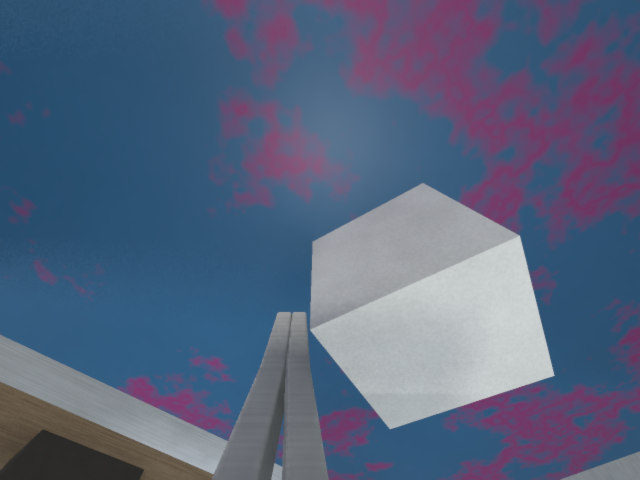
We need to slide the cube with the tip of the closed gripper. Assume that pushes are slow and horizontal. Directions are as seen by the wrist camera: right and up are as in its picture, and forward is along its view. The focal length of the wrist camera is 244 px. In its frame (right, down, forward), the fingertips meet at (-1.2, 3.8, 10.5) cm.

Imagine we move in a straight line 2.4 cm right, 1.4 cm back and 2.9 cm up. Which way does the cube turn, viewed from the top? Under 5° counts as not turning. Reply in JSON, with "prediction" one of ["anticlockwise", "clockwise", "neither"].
{"prediction": "clockwise"}

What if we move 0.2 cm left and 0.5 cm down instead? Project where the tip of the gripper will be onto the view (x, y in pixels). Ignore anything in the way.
(288, 339)

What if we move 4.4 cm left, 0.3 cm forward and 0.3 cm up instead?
(192, 319)

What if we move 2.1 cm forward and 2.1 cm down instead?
(297, 354)
